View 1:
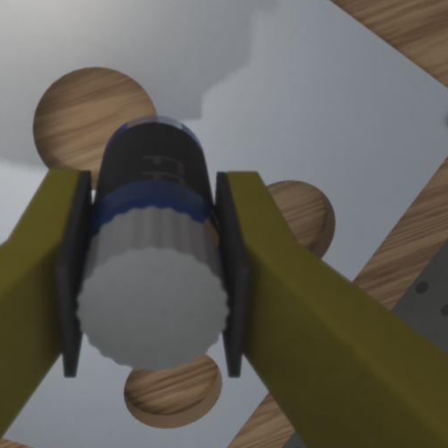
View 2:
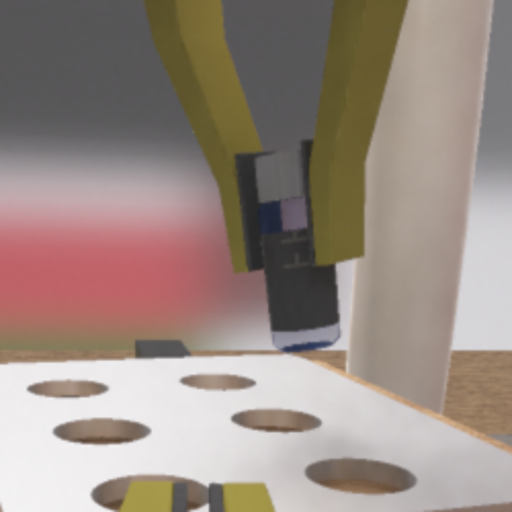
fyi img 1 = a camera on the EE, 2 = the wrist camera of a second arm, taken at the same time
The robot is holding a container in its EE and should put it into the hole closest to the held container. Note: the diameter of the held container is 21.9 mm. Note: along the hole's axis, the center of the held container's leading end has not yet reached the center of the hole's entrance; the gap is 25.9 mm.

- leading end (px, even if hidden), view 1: [154, 161]
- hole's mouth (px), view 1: [97, 131]
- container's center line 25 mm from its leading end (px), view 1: [153, 213]
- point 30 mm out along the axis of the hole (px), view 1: [106, 168]
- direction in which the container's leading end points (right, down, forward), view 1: [-0.02, -0.49, 0.87]
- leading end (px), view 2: [307, 346]
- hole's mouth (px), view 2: [276, 419]
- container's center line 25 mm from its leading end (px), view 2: [299, 263]
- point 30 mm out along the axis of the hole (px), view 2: [281, 329]
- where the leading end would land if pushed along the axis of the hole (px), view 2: [300, 426]
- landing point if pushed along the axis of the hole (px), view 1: [138, 131]
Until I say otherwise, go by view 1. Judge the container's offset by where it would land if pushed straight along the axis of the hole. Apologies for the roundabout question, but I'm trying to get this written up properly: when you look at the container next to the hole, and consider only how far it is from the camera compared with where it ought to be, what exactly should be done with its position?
Move it closer to the camera
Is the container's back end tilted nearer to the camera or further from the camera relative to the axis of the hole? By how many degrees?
1 deg further
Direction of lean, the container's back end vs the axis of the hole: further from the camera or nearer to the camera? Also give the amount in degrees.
1 deg further
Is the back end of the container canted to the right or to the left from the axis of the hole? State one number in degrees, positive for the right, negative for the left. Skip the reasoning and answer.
-10
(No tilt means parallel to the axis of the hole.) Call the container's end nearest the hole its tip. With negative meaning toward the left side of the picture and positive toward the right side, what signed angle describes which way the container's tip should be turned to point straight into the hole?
-10°
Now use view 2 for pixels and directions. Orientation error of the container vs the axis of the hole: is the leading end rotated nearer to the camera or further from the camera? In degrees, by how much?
1 deg nearer
